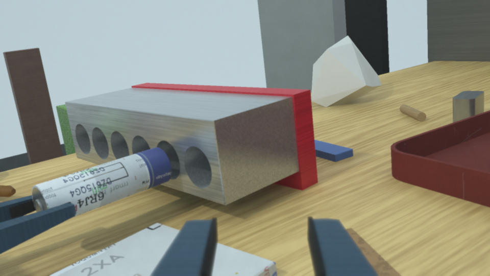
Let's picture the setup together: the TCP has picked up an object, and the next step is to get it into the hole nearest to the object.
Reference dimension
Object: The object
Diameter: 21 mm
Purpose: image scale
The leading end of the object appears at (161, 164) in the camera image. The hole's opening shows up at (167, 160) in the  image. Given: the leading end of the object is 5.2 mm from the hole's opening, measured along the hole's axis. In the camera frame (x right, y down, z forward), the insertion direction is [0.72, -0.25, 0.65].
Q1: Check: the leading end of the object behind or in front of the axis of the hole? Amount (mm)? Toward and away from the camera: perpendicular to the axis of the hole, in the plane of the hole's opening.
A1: 0.4 mm in front
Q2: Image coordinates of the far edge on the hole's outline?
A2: (158, 163)
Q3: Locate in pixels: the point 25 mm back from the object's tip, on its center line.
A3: (123, 177)
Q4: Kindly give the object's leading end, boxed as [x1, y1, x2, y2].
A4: [151, 147, 172, 181]
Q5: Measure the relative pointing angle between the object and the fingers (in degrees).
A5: 0
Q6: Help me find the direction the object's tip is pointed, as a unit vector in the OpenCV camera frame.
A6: [0.72, -0.25, 0.65]
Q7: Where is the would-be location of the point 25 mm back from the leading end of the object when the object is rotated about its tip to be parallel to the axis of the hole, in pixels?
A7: (123, 177)
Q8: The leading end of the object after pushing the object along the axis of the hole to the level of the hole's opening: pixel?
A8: (168, 161)
